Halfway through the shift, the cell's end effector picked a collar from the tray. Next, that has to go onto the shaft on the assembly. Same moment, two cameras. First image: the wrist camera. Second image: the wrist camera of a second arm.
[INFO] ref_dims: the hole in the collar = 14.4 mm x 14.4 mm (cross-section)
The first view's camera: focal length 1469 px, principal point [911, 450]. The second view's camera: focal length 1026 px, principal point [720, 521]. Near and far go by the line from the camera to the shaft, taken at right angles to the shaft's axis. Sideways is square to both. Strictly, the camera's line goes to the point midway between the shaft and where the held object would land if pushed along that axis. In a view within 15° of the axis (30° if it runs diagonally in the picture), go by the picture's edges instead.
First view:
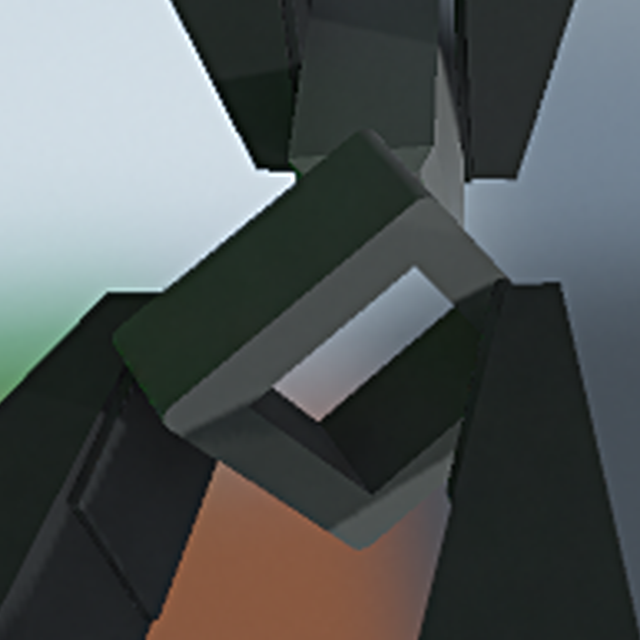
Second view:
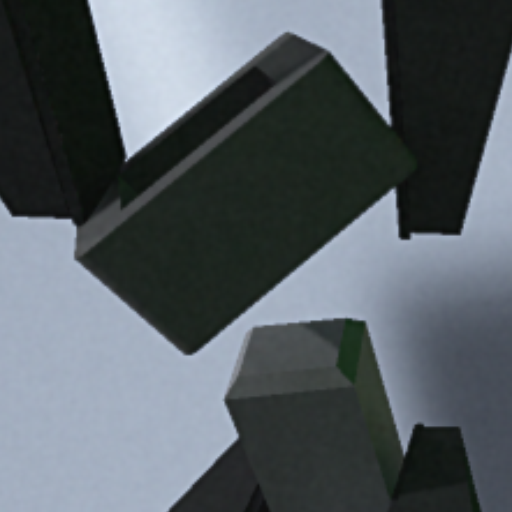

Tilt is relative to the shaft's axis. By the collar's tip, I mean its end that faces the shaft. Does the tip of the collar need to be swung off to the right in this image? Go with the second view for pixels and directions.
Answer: No.
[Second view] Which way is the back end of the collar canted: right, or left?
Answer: It's canted left.
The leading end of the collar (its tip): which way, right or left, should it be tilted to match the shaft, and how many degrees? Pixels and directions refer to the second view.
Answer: Left, 26°
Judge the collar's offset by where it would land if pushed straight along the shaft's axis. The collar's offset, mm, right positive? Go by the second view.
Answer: 2.4 mm
